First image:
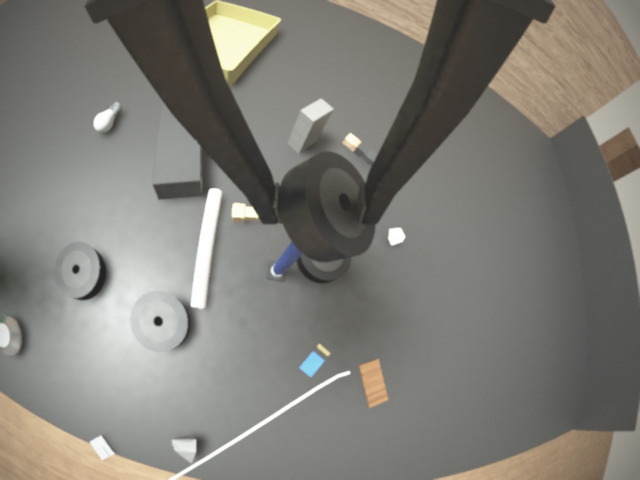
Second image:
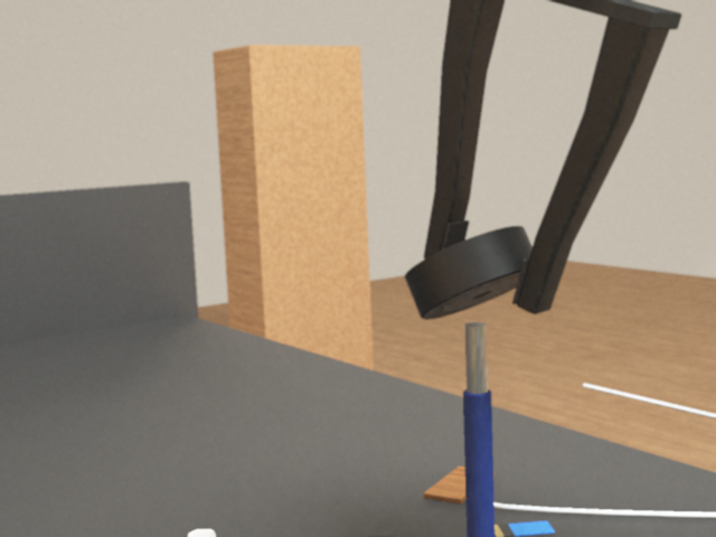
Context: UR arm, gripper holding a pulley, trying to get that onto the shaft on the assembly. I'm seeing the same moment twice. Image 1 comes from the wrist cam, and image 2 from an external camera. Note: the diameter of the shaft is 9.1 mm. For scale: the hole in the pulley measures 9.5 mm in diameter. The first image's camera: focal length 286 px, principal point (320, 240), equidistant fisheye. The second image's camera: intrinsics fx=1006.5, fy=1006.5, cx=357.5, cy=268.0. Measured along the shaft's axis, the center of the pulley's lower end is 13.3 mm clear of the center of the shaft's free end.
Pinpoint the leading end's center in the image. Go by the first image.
(317, 212)
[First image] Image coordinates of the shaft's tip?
(317, 224)
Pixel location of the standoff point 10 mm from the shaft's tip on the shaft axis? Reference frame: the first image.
(323, 217)
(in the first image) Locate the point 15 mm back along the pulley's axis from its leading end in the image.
(338, 204)
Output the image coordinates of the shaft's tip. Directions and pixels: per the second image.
(475, 324)
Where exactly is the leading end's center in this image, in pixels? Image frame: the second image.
(481, 295)
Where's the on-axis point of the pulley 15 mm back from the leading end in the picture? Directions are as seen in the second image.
(468, 262)
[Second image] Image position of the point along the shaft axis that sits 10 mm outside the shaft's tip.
(474, 301)
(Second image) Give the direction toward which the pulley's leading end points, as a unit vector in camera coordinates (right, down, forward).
[0.36, 0.91, -0.20]
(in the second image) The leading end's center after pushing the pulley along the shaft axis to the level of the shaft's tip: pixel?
(482, 326)
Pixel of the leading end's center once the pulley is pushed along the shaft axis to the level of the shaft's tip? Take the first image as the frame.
(310, 221)
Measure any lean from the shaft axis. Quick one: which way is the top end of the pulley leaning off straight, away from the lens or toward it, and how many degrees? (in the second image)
Away from the lens, 18°
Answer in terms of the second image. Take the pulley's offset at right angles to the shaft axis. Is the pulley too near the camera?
Yes
